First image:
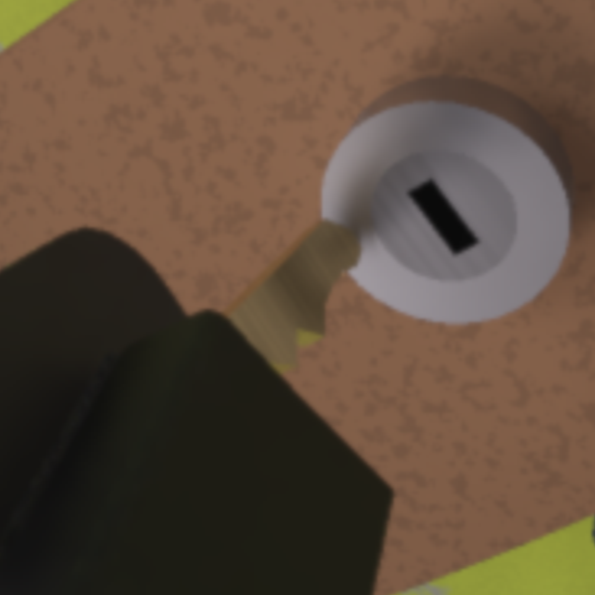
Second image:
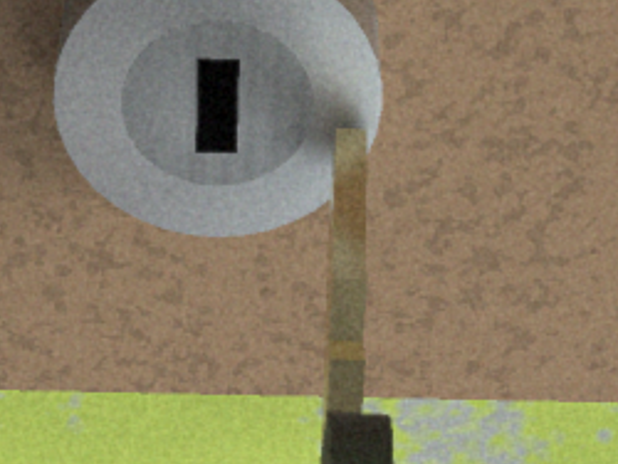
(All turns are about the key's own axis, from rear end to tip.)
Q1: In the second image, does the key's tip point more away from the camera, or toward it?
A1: away
